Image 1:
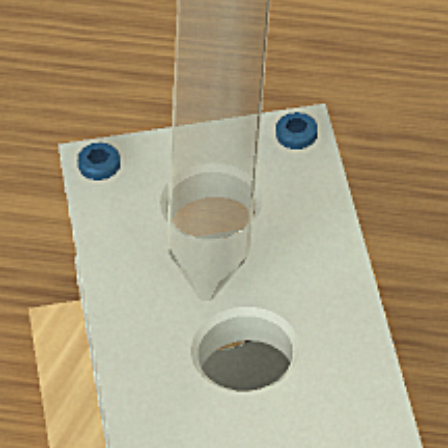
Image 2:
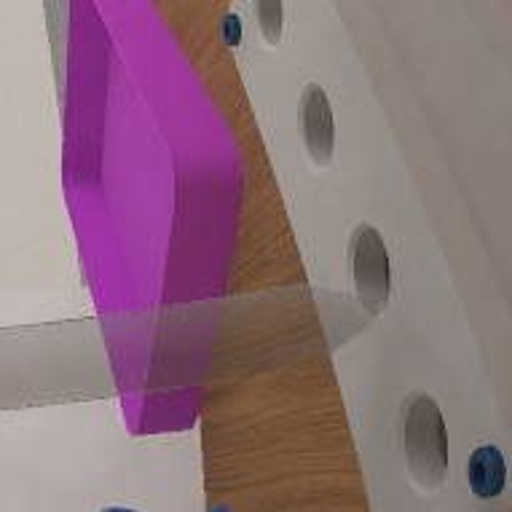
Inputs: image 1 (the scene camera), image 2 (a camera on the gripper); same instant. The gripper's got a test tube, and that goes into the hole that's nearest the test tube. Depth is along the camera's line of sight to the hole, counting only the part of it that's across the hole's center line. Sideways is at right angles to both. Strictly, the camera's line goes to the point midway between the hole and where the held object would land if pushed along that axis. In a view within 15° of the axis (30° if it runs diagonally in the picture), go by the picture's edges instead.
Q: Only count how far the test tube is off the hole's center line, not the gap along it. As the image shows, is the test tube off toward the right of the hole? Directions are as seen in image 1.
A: No
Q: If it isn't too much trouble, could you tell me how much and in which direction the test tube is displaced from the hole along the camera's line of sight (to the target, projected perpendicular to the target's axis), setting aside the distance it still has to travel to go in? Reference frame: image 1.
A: 8.1 mm away from the camera
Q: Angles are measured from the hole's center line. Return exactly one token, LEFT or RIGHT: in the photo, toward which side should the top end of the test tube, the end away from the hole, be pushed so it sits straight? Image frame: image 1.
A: LEFT
